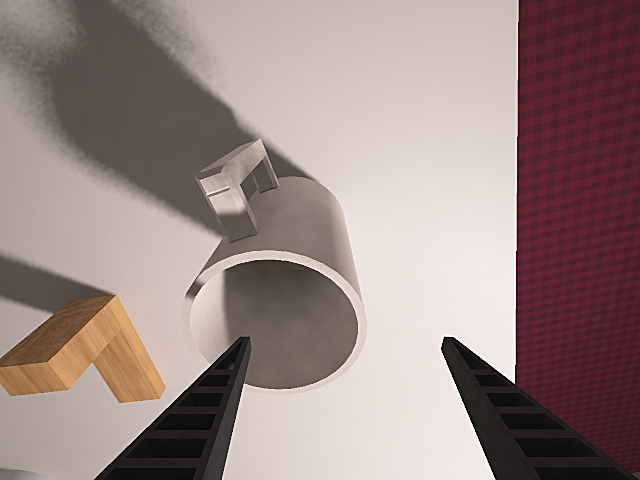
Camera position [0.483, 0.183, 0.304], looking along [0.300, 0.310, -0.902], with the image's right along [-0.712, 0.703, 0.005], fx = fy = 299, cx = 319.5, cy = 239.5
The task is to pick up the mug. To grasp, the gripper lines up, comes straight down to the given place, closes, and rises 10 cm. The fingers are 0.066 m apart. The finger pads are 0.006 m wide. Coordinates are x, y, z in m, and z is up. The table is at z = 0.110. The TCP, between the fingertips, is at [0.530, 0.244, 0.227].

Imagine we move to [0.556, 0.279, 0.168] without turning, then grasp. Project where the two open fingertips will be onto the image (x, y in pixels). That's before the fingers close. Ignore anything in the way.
[289, 323] and [402, 323]

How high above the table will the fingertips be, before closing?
0.058 m

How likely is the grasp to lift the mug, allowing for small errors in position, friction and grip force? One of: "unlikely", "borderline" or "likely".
unlikely
